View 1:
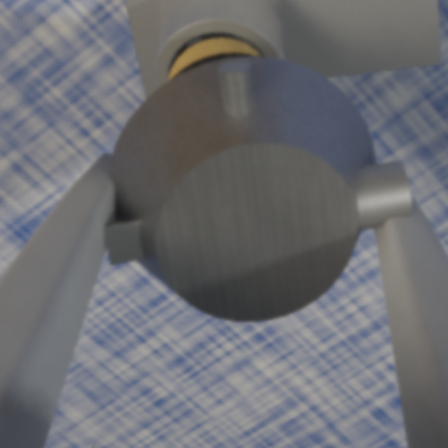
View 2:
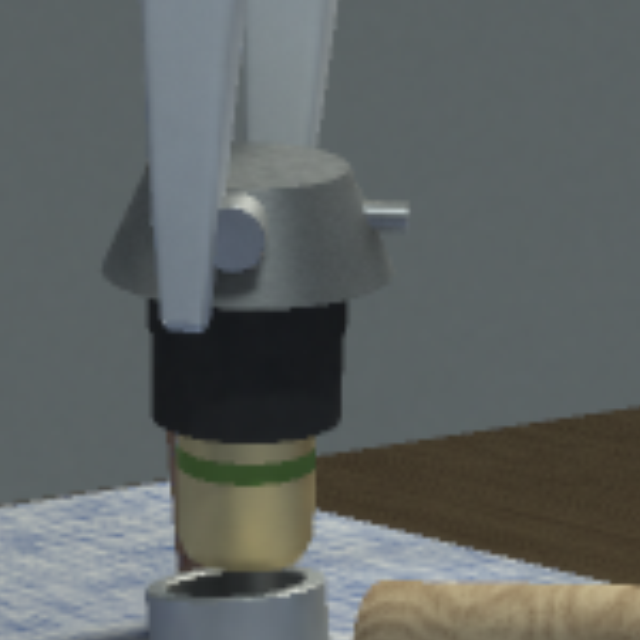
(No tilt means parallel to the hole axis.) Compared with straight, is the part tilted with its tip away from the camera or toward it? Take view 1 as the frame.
It's tilted with its tip away from the camera.
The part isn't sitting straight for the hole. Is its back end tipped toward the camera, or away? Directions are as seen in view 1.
Toward
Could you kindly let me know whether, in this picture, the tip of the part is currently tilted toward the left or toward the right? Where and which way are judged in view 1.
The tip is tilted toward the left.
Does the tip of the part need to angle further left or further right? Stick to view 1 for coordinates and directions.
Further right
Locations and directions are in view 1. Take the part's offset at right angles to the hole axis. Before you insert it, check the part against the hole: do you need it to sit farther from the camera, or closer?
Farther
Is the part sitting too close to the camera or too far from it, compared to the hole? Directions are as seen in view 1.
Too close
